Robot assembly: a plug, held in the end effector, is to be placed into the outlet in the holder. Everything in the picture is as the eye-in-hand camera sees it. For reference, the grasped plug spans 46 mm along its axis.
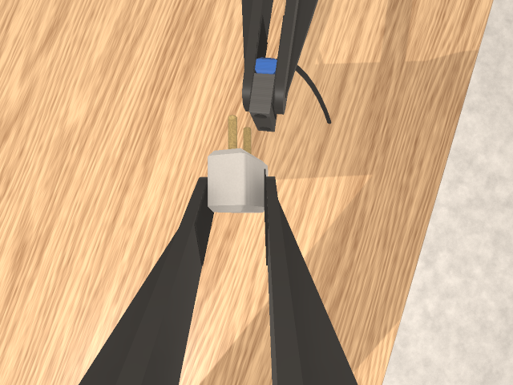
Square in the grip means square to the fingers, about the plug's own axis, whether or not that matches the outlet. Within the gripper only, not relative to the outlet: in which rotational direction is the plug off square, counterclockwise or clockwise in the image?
Counterclockwise
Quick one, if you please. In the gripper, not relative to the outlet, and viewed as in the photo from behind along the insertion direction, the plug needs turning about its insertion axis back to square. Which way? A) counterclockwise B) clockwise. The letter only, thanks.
B
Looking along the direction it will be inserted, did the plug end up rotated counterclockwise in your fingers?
Yes
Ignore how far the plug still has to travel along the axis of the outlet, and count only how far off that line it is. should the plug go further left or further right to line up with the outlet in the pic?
further right
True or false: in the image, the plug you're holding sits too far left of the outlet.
True
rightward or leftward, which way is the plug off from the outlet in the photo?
leftward
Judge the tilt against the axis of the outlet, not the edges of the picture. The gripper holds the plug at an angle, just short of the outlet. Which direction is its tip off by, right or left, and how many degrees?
Left, 8 degrees
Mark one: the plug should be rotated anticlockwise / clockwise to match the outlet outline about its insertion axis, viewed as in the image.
clockwise
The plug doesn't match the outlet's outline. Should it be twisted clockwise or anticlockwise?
clockwise
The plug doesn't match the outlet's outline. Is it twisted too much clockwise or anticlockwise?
anticlockwise
